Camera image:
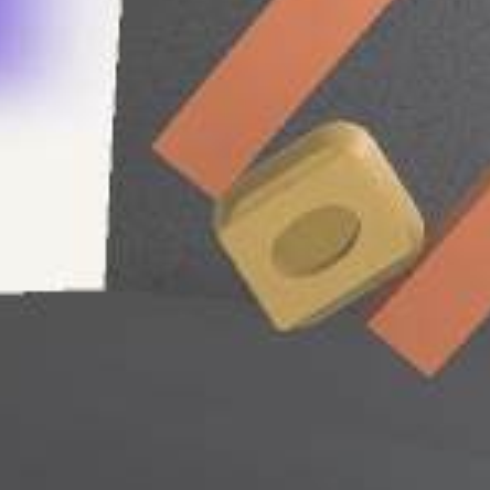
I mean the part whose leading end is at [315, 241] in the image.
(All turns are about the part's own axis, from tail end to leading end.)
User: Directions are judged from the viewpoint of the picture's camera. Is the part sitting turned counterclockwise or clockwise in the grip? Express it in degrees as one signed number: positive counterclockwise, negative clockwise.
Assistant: -17
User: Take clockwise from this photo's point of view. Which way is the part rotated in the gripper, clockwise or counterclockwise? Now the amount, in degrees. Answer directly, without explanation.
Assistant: Clockwise, 17°
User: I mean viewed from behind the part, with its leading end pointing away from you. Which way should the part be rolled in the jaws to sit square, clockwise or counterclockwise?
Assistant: Clockwise
